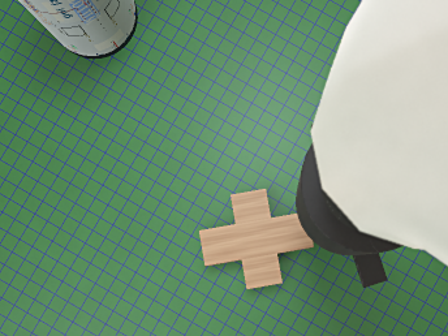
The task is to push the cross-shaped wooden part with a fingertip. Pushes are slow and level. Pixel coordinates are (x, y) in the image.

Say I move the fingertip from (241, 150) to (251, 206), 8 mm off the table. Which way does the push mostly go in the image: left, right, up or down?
down

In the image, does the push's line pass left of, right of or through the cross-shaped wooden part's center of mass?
Through it

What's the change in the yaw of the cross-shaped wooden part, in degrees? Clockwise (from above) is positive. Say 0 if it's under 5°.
0
